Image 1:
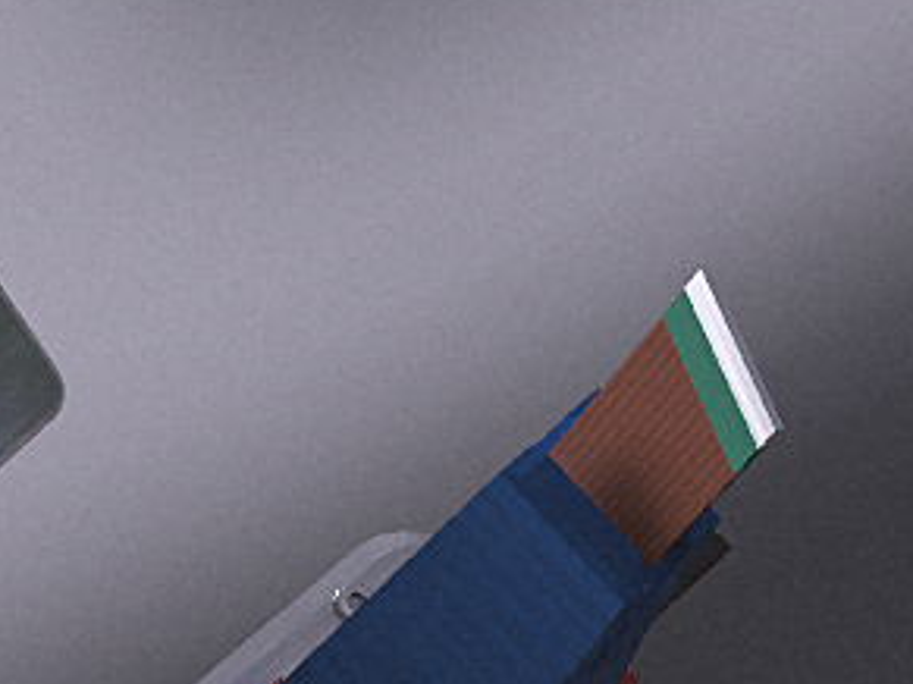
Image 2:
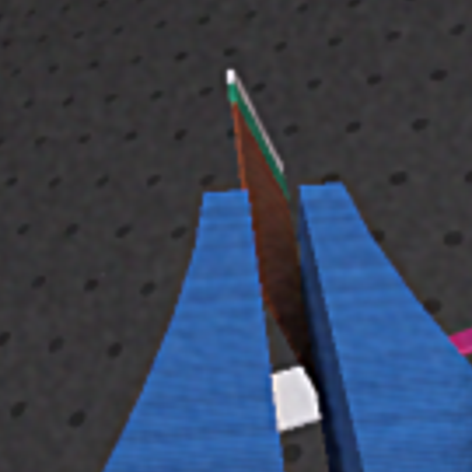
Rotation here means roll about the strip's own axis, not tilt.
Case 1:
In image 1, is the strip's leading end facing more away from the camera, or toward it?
Toward

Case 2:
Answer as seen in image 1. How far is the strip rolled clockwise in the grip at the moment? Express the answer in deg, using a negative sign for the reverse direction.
+22
